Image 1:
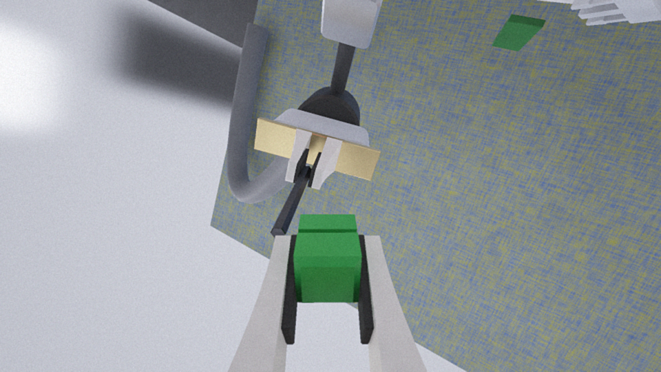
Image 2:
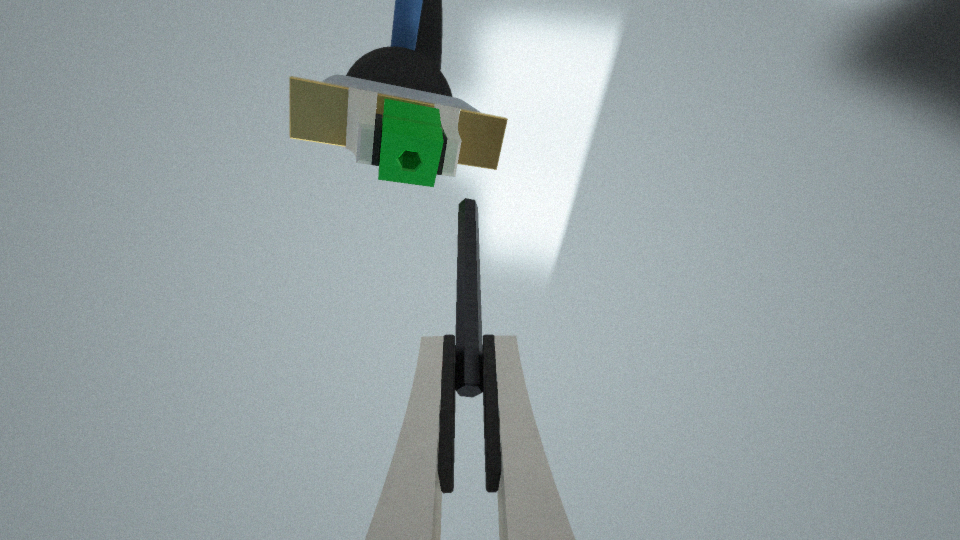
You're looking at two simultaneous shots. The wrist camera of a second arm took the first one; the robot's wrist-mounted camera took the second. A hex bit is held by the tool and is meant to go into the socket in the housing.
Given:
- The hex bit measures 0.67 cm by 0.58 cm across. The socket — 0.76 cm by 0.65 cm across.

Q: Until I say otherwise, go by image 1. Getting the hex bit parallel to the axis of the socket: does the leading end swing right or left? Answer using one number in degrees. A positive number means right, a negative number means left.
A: 6
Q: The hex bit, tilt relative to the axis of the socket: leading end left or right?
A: Left
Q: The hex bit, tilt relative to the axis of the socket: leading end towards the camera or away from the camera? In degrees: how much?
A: Away, 1°
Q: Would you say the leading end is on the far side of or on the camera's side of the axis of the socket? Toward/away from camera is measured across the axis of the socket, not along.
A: Far side
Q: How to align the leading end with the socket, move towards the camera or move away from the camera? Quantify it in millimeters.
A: Towards, 9.8 mm
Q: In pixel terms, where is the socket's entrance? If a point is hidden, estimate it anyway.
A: (327, 235)
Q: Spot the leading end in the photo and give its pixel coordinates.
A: (277, 233)
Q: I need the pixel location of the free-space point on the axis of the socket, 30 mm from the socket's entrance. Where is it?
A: (327, 196)
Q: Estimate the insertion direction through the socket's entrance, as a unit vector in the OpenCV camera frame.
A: [0.01, 0.44, -0.90]
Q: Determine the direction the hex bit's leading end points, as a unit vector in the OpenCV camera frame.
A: [-0.10, 0.44, -0.89]
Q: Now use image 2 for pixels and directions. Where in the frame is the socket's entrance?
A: (409, 161)
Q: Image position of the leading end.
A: (468, 205)
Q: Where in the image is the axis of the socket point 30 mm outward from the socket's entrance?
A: (411, 222)
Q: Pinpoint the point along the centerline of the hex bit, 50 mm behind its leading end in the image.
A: (468, 328)
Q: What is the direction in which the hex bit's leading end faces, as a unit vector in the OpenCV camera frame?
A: [-0.02, -0.72, 0.69]
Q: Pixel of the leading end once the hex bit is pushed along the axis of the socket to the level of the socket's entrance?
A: (465, 186)
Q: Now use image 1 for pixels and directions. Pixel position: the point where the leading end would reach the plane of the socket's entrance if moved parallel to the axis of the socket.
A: (273, 250)
